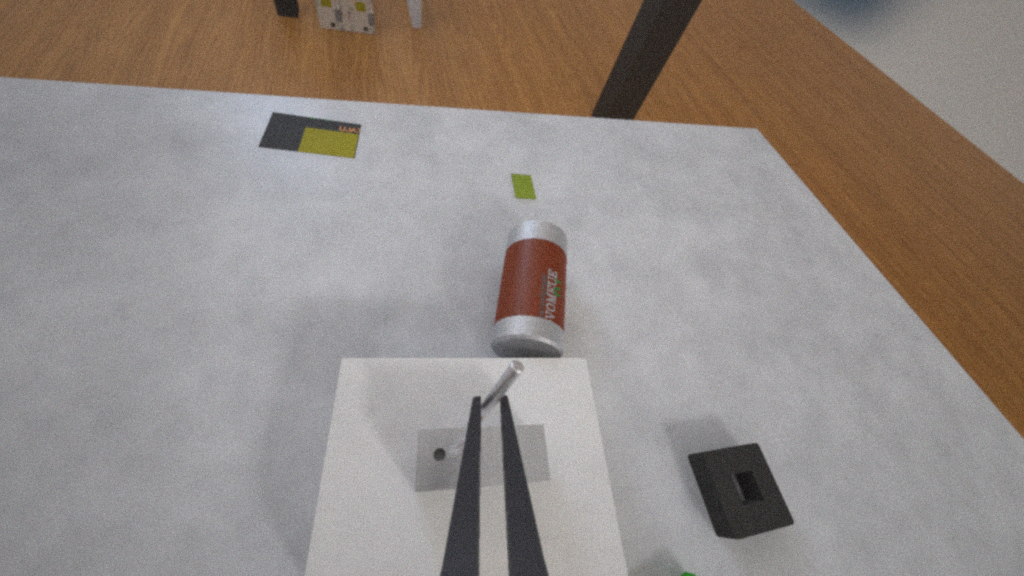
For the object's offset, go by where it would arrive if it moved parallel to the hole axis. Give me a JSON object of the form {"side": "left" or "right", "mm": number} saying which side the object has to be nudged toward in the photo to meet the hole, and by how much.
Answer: {"side": "left", "mm": 4.6}
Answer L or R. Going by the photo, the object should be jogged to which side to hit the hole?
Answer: L
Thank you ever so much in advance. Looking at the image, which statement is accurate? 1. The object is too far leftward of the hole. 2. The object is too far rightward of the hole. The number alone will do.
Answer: 2
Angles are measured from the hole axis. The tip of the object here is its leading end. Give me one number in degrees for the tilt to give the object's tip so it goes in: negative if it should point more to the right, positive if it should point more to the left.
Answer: -12°
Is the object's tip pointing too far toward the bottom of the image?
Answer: Yes
